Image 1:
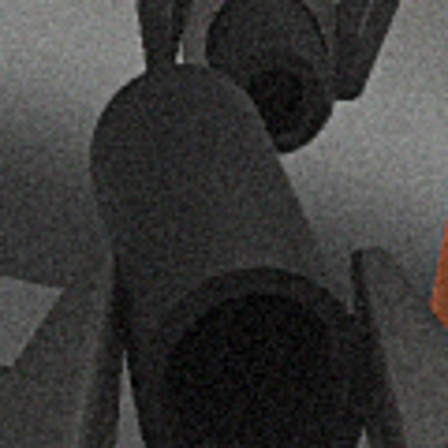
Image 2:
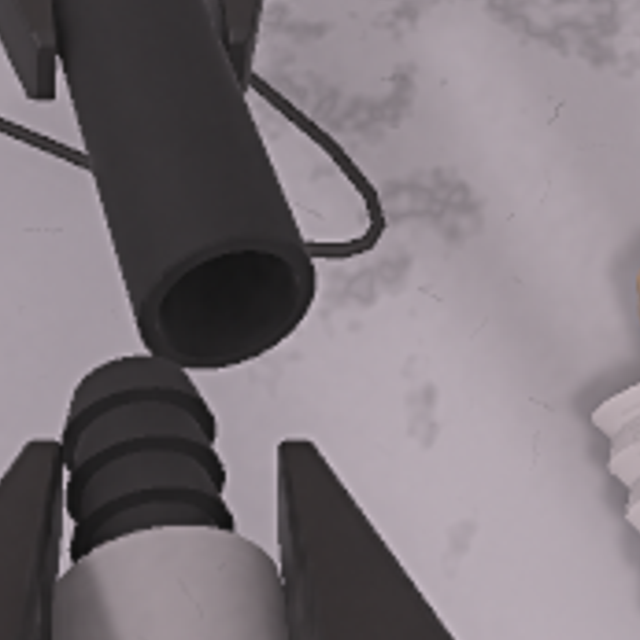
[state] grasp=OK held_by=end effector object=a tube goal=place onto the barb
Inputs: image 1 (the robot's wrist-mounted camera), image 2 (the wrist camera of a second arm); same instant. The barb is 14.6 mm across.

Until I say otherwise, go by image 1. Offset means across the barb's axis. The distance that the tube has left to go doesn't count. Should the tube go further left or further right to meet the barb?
right
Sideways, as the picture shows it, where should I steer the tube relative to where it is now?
Further right
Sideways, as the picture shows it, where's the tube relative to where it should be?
Too far left
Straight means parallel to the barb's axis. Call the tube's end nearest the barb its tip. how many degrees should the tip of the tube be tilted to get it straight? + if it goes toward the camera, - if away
-2°
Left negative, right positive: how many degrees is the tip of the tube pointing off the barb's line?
-6°
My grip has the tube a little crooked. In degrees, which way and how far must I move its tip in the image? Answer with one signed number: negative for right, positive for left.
-6°
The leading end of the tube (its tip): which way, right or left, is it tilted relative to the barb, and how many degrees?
Left, 6°
